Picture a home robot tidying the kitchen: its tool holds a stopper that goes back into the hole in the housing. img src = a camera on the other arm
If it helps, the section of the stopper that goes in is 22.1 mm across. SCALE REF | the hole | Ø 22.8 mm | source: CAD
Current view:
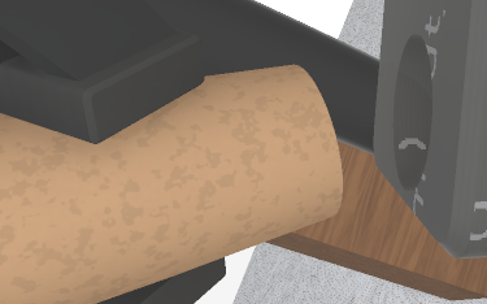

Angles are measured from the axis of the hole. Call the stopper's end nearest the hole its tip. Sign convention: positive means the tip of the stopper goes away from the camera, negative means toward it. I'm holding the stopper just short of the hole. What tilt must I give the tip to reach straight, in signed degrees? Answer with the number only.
-10

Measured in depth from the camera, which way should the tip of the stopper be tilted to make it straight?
Toward the camera

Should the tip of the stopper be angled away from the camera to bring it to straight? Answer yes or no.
no

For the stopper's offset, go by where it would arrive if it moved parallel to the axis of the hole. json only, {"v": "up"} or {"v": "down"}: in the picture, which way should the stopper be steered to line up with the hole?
{"v": "up"}

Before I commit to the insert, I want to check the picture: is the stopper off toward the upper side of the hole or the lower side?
It's off toward the lower side in the picture.

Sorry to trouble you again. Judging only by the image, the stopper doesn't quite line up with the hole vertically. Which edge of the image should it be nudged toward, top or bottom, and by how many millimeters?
Top, 4.2 mm

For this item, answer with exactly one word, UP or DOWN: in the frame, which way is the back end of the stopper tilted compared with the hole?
DOWN

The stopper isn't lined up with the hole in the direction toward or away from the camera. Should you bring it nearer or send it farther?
Farther

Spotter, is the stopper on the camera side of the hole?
Yes
